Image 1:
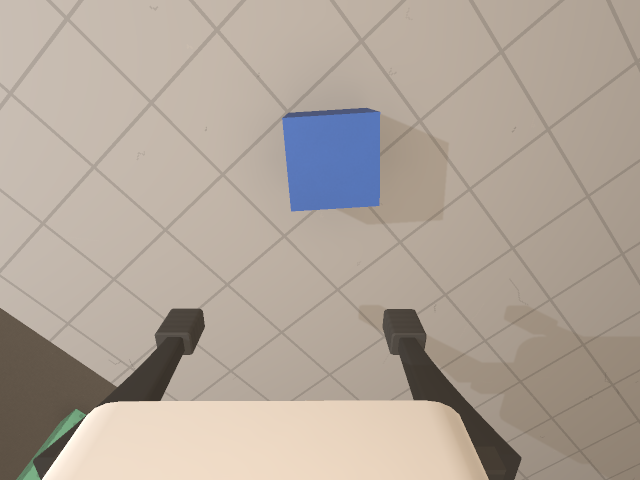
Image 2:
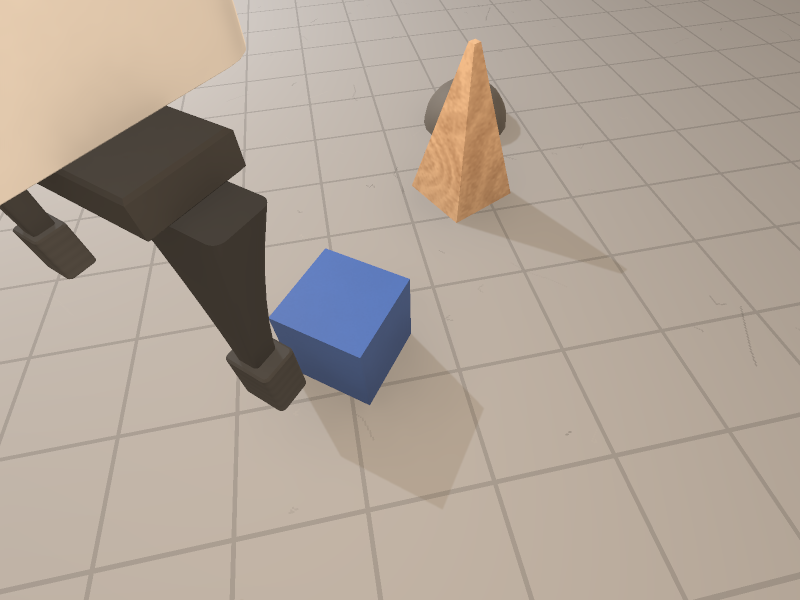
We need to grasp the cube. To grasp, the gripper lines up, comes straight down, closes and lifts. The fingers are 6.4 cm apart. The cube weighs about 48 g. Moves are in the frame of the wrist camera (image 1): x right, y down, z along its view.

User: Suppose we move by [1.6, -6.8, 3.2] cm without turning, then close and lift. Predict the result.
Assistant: It's held firmly, and lifts cleanly.

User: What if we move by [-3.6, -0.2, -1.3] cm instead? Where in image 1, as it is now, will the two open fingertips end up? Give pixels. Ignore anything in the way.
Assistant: [78, 322] and [279, 323]

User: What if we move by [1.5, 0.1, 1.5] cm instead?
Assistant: [253, 313] and [412, 313]

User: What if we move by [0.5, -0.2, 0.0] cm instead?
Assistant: [219, 313] and [397, 313]

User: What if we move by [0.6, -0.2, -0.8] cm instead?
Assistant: [215, 316] and [405, 317]

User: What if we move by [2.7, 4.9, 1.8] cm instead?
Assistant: [284, 428] and [440, 427]

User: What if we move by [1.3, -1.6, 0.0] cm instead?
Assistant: [240, 272] and [418, 273]

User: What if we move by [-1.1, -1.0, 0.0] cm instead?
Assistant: [174, 290] and [352, 291]
